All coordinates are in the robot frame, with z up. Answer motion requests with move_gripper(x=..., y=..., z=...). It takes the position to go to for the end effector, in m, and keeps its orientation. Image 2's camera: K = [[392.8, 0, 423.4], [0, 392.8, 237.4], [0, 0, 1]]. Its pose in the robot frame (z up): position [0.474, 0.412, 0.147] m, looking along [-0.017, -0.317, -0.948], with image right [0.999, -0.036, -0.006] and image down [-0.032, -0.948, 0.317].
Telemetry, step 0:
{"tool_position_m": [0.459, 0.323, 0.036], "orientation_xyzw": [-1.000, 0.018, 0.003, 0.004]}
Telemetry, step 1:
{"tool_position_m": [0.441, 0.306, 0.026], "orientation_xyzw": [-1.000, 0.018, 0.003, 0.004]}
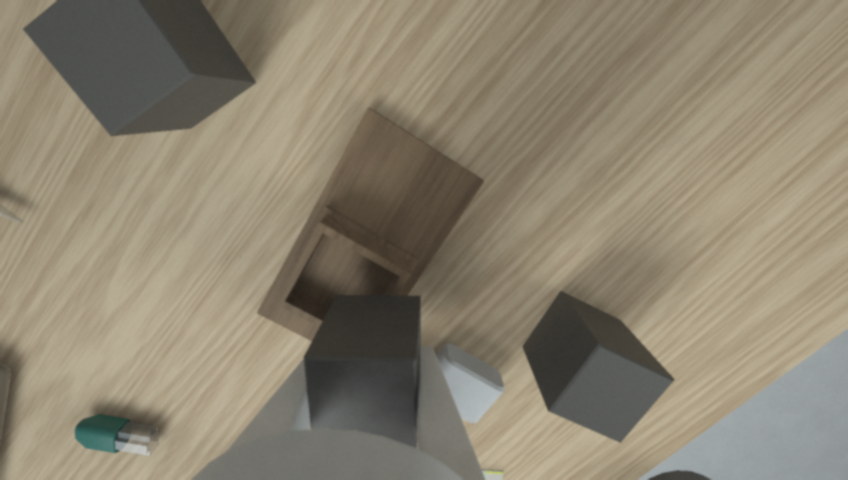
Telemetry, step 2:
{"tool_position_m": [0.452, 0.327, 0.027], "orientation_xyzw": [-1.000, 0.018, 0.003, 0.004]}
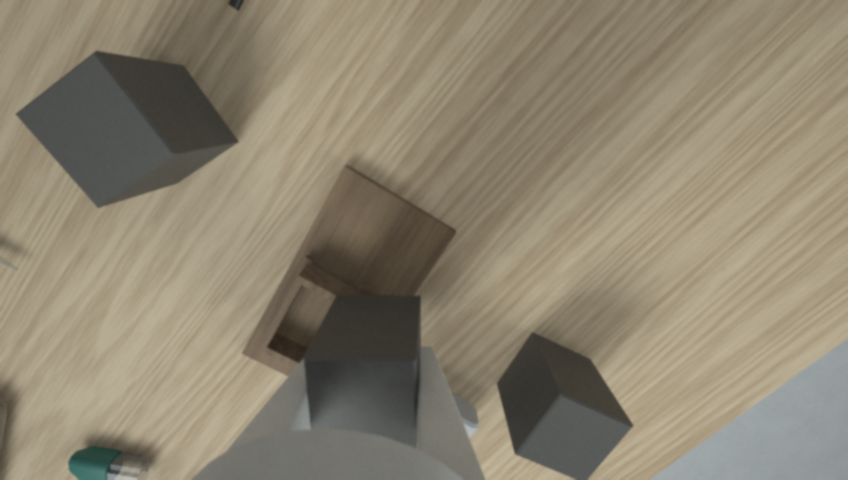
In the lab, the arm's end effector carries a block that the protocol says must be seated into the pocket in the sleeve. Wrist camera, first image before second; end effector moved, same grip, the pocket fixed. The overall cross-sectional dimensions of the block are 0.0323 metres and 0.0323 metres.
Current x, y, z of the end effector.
[0.452, 0.327, 0.027]
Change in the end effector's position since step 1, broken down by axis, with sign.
[0.011, 0.021, 0.001]
